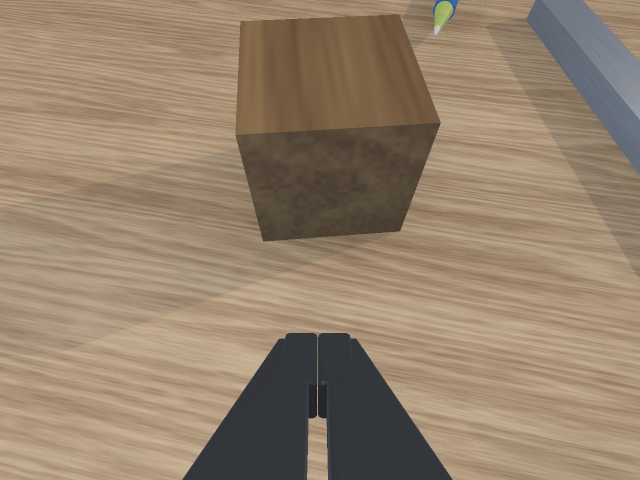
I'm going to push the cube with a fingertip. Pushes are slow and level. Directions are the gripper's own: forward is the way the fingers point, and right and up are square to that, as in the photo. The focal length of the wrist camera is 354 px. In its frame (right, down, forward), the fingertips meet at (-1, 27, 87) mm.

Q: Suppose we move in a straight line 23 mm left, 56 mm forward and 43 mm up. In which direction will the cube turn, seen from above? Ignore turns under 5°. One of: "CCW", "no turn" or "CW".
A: CW

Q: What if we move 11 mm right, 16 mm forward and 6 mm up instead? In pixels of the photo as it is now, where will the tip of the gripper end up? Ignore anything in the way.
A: (356, 295)
